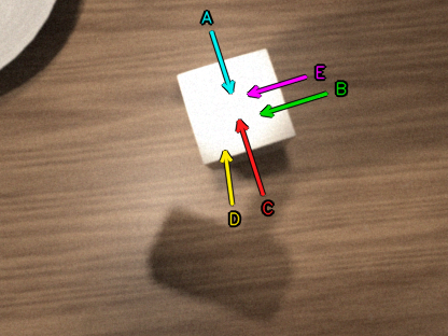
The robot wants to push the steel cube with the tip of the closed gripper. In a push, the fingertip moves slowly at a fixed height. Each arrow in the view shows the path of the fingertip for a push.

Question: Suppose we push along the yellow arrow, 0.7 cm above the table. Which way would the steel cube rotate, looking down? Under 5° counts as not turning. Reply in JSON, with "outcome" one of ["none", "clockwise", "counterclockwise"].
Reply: {"outcome": "clockwise"}
